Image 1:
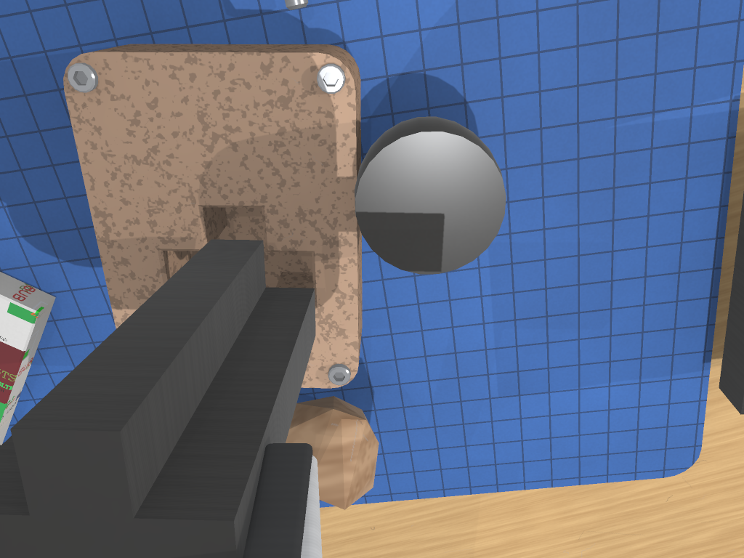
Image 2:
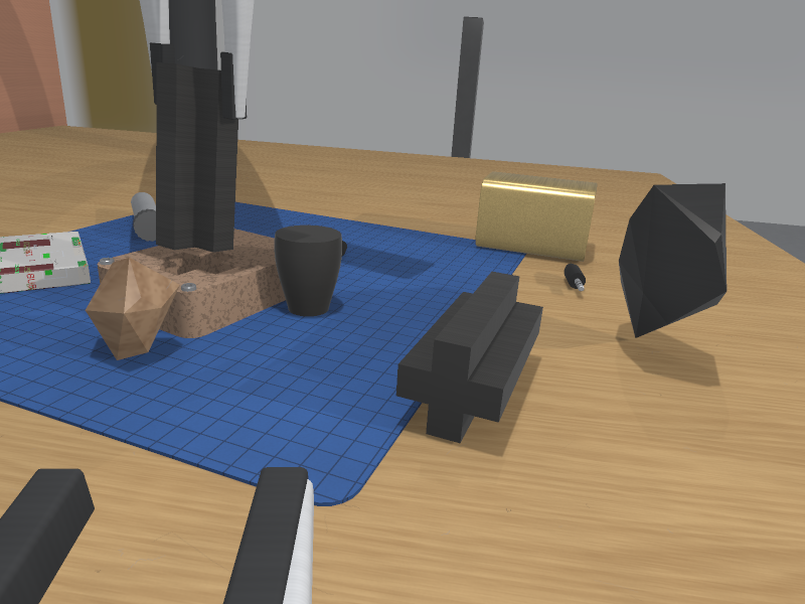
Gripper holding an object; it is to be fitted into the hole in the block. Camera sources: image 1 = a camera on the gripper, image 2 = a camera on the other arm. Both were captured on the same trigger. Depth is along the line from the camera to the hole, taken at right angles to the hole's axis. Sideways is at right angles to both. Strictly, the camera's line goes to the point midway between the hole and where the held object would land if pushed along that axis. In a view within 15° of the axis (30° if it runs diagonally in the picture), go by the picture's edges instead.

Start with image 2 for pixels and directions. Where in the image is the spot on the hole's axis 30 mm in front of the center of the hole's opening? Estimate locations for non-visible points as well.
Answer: (194, 203)
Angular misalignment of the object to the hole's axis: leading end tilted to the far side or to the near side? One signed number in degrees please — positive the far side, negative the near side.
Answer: -4
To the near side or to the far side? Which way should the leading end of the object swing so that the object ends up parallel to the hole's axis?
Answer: Far side
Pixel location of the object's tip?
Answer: (196, 243)
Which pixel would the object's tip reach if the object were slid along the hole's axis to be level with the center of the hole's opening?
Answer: (197, 264)
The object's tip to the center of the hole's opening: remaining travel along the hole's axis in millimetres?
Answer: 11 mm
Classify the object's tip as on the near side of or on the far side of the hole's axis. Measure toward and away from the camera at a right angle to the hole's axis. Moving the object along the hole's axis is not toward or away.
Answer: Near side
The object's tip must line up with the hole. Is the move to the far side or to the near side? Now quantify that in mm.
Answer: Far side, 5 mm
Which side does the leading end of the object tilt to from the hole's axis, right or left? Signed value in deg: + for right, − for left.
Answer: -5
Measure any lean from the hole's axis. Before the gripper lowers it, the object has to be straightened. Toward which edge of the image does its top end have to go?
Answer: Left
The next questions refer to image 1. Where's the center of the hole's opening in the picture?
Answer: (238, 279)
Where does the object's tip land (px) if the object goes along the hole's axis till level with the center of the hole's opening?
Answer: (251, 290)
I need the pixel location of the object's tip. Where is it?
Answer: (242, 310)
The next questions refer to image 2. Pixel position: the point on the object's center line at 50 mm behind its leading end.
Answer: (198, 139)
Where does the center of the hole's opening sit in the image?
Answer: (198, 261)
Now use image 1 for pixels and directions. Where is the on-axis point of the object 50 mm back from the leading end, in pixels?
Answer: (174, 419)
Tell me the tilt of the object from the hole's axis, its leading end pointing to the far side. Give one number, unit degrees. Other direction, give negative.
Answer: 6
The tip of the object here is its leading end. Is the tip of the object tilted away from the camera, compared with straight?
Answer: Yes
